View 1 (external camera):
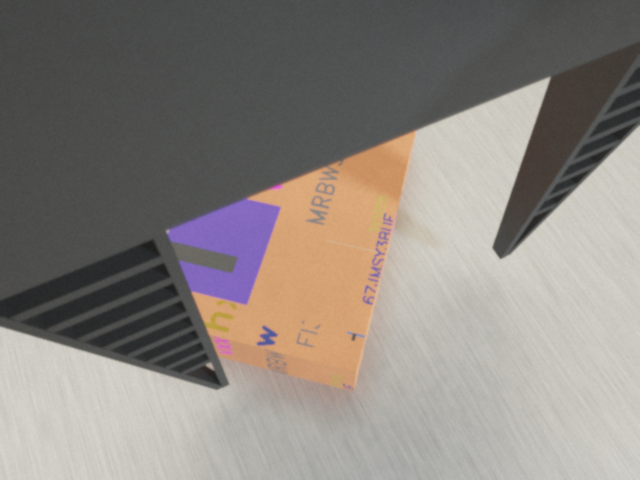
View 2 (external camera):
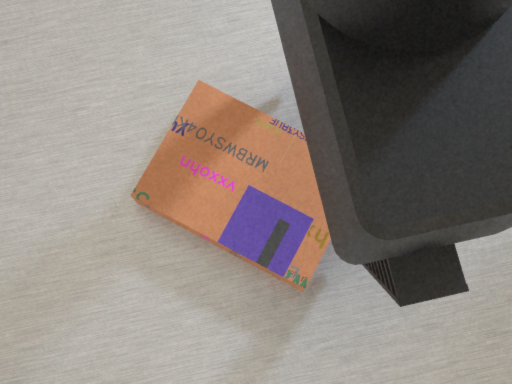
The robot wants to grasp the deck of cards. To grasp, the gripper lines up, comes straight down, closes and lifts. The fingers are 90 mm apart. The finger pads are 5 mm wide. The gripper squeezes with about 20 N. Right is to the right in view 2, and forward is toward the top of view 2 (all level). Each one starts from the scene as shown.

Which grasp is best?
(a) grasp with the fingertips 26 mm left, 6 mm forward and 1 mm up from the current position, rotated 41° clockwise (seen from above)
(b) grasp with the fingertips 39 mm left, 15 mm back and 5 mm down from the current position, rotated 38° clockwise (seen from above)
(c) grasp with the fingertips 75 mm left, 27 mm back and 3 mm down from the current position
(b)

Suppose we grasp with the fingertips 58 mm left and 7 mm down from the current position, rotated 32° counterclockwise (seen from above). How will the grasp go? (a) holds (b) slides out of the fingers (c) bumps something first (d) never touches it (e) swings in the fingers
c

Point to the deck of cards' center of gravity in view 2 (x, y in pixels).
[250, 185]
